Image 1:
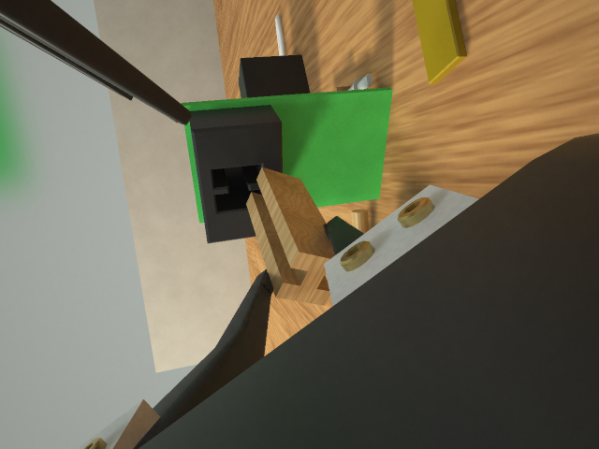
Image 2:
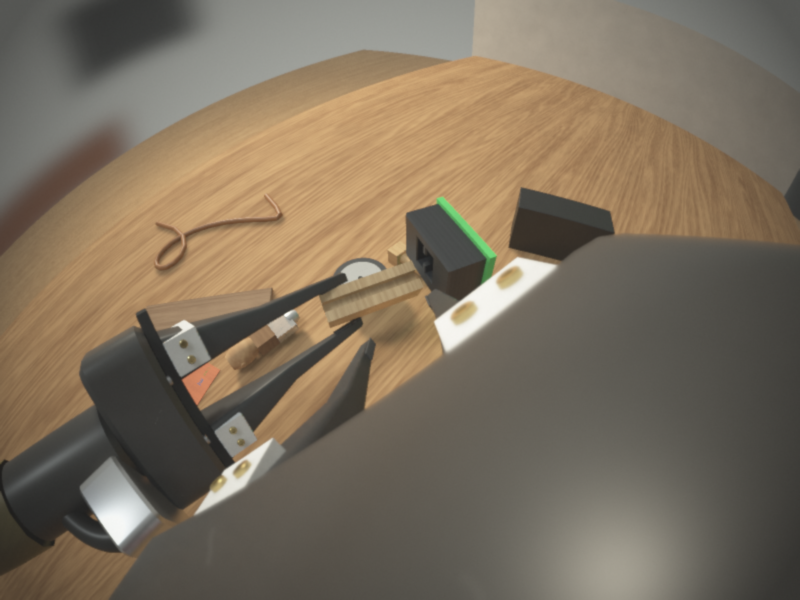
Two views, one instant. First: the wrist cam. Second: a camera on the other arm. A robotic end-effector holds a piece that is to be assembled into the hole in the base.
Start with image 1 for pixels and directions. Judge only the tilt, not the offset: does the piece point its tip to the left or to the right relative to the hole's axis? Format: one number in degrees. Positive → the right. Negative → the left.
0
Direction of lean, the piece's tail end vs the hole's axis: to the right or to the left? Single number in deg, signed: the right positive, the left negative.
0
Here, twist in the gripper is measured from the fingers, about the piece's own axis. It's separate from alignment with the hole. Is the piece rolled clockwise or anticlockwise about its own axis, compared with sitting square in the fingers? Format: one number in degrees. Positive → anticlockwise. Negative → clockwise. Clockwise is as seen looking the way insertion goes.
31
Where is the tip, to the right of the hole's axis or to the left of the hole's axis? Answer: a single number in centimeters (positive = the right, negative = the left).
1.4
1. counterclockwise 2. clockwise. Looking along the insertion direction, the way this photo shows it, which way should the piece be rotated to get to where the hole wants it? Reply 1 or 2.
1
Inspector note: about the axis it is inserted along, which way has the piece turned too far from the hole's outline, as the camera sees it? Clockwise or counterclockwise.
clockwise
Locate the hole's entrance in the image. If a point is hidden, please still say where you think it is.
[239, 189]
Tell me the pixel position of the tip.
[273, 191]
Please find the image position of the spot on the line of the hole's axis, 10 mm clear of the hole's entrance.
[242, 200]
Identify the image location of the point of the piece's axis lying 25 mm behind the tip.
[286, 221]
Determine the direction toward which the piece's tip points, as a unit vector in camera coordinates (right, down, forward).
[-0.26, -0.53, 0.81]
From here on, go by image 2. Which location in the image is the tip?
[414, 278]
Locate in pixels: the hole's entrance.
[424, 259]
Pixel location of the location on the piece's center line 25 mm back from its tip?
[378, 291]
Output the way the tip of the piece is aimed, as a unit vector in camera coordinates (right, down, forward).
[0.91, -0.34, 0.24]
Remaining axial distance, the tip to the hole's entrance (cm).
0.7 cm
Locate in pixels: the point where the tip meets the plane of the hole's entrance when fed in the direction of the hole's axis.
[423, 275]
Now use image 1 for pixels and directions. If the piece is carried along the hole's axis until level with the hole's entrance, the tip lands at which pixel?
[270, 184]
